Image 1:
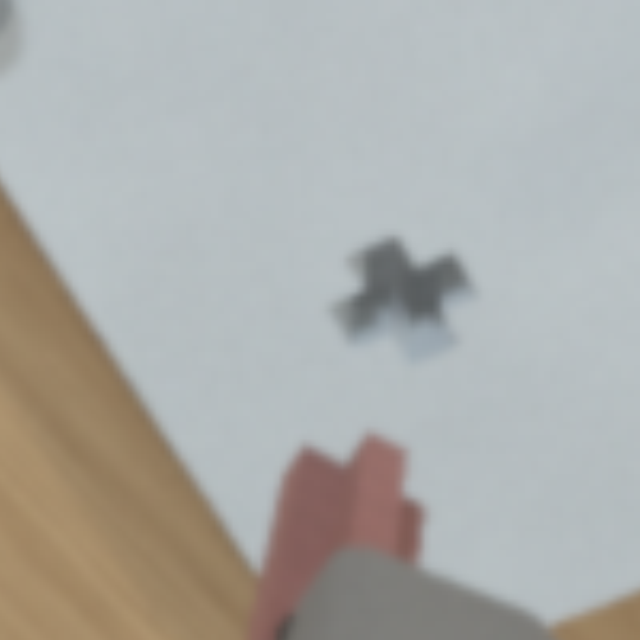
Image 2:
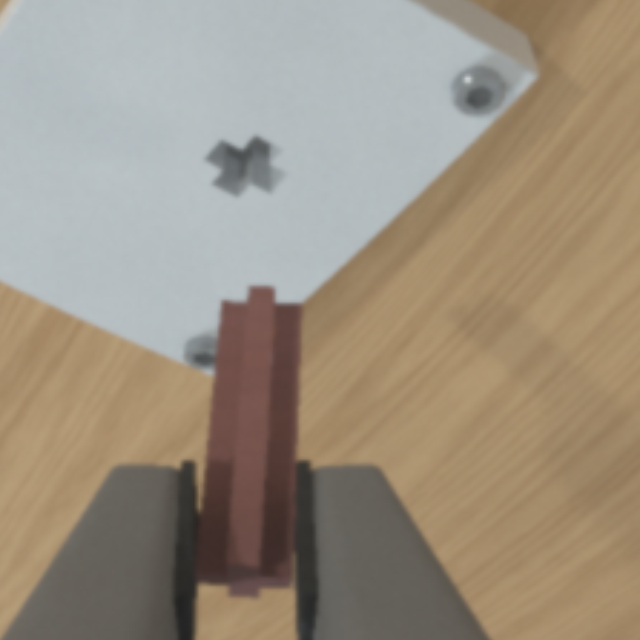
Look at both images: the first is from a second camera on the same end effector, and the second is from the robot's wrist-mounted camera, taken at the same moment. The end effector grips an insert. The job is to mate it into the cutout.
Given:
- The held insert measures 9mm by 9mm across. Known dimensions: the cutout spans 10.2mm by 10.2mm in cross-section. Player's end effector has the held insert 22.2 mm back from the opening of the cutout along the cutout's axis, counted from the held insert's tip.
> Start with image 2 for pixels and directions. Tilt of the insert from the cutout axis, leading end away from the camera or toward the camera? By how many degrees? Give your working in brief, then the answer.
If it were straight, the insert would be seen about 50° from end-on
It's seen about 54° from end-on
Its rear end leans 54 - 50 = 4° away from the camera, so its leading end points toward the camera
Final answer: toward, 4°

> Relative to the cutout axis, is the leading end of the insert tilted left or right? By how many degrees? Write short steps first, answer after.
Leading end at (261, 309)
30 mm back along its center line: (245, 553)
If it were straight, that would be at (254, 543)
The difference has a component of 9.1 px left
At about 10.78 px/mm, that's 9.1 / 10.78 = 0.8 mm
Its rear end leans asin(0.8 / 30) = 2° that way, so its leading end points right
Final answer: right, 2°

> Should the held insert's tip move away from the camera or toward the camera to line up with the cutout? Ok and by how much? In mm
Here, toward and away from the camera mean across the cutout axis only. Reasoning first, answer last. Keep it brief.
Image 2: leading end at (261, 309), cutout at (246, 167)
Image 1: leading end at (354, 491), cutout at (402, 301)
Let g be the gap along the axis, d the offset away from image 2's camera, and s the offset to the right in image 2
s ≈ 2.4 mm
In image 2 it looks 16.2 mm out along the axis: 0.67 g + 0.74 d - 0.01 s = 16.2
In image 1 it looks 12.3 mm out along the axis: 0.51 g - 0.42 d + 0.75 s = 12.3
Solving: g = 22.1 mm, d = 1.9 mm
Final answer: toward, 1.9 mm

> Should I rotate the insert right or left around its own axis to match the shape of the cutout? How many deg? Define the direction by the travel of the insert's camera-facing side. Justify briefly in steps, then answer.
Across its leading end, its midline runs from (221, 307) to (302, 311)
Matched to the cutout, that would run from (227, 295) to (294, 323)
So it's rolled about 34° left
Final answer: right, 34°
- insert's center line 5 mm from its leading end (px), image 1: (347, 533)
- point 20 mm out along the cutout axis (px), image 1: (398, 458)
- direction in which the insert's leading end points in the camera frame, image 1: [0.07, -0.36, 0.93]
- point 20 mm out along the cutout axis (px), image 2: (240, 284)
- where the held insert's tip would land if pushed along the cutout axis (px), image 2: (265, 178)
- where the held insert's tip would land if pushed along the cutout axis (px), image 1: (364, 315)

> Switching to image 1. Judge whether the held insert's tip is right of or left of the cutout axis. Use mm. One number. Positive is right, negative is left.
-2.7

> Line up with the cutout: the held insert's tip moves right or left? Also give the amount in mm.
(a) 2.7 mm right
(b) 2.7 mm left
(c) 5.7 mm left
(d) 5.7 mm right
a
